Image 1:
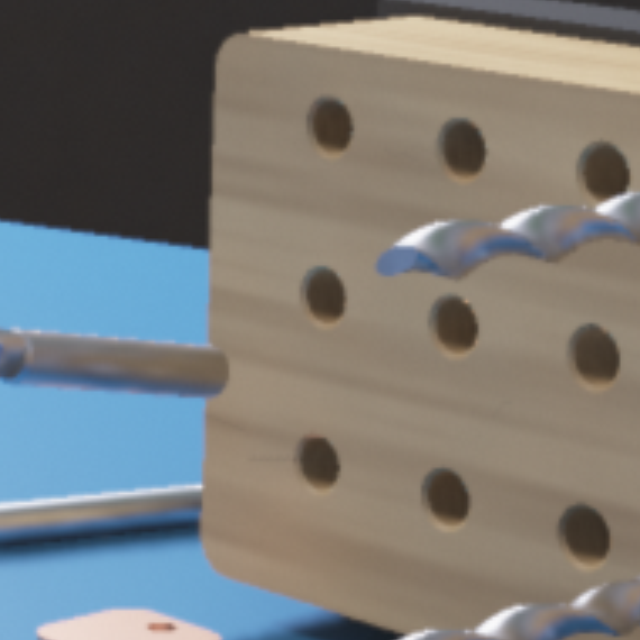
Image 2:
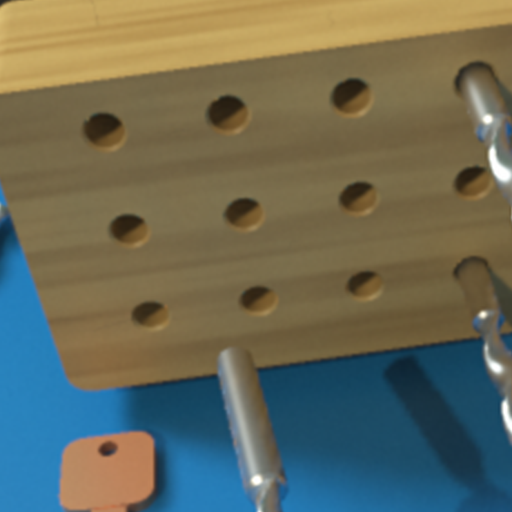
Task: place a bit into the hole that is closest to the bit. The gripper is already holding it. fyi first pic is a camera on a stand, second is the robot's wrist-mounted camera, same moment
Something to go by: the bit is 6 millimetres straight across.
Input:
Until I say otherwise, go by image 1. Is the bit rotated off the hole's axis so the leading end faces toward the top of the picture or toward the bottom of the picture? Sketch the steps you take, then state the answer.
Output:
Leading end at (211, 372)
30 mm back along its center line: (37, 358)
If it were straight, that would be at (13, 408)
The difference has a component of 44.8 px toward the top of the picture
At about 9.37 px/mm, that's 44.8 / 9.37 = 4.8 mm
Its back end leans asin(4.8 / 30) = 9° that way, so its leading end points toward the bottom of the picture
=> down
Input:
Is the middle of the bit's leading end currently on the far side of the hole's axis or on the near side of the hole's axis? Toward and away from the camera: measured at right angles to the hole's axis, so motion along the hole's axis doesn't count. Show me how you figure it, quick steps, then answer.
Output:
Image 1: leading end at (211, 372), hole at (453, 326)
Image 2: leading end at (234, 360), hole at (244, 215)
Let g be the gap along the axis, d the offset away from image 1's camera, and s the offset downward in image 1
s ≈ 0.2 mm
In image 1 it looks 27.5 mm out along the axis: 0.67 g + 0.74 d = 27.5
In image 2 it looks -4.3 mm across the axis (right is positive): -0.94 d + 0.33 s = -4.3
Solving: g = 35.9 mm, d = 4.6 mm
=> far side
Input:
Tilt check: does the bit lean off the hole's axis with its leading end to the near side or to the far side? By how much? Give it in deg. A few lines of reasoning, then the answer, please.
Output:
If it were straight, the bit would be seen about 46° from end-on
It's seen about 38° from end-on
Its back end leans 46 - 38 = 8° to the near side, so its leading end points to the far side
=> far side, 8 degrees
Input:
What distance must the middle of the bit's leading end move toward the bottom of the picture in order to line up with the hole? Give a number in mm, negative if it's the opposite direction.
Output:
-0.2
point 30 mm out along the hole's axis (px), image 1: (275, 359)
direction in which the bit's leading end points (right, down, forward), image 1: [0.67, 0.08, 0.74]
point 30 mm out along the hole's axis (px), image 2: (257, 325)
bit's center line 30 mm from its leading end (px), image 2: (262, 473)
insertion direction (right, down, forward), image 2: [-0.11, -0.71, 0.70]
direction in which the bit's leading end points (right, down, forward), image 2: [-0.19, -0.54, 0.82]
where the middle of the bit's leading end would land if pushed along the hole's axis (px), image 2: (221, 225)
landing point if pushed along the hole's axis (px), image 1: (424, 333)
